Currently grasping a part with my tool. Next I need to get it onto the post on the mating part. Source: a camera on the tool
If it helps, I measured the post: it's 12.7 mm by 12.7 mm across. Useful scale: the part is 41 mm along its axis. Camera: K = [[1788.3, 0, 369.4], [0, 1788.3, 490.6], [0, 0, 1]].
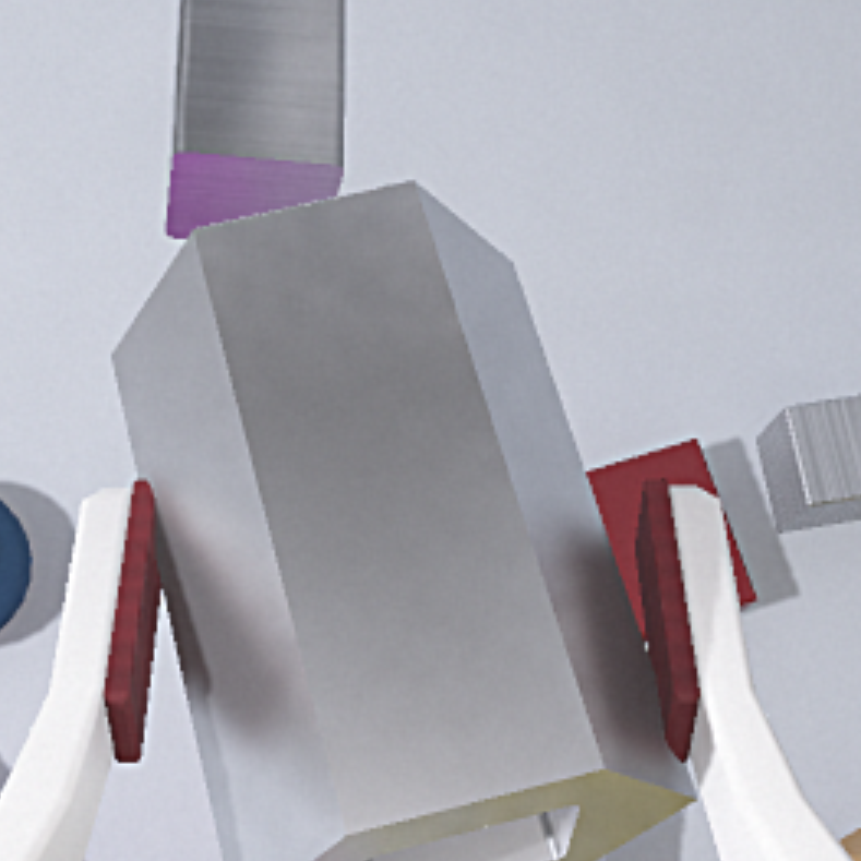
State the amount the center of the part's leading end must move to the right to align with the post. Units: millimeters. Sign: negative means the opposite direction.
-4.7

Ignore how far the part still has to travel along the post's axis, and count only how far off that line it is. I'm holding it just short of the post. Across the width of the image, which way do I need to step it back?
To the left.
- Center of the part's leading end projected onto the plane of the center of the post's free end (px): (315, 160)
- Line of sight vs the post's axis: 59 degrees
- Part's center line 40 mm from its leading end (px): (465, 843)
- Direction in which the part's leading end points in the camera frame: [-0.25, -0.87, 0.42]

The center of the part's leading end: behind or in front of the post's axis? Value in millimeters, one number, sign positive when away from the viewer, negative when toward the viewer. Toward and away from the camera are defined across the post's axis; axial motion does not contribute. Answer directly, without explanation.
-6.3

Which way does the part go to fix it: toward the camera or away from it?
Away from the camera, 6.3 mm.

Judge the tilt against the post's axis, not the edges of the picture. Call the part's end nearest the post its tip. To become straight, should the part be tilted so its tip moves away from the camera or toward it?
It should be tilted so its tip moves toward the camera.
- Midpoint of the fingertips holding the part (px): (400, 512)
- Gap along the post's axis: 11.9 mm
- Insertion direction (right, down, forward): [0.01, -0.93, 0.37]
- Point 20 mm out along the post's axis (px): (243, 442)

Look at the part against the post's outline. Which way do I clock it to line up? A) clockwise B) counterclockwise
A

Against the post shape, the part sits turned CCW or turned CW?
CCW
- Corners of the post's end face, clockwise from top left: (172, 150), (345, 165), (323, 250), (164, 237)

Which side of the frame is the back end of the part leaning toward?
Right

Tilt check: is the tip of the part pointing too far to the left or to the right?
left
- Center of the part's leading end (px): (313, 304)
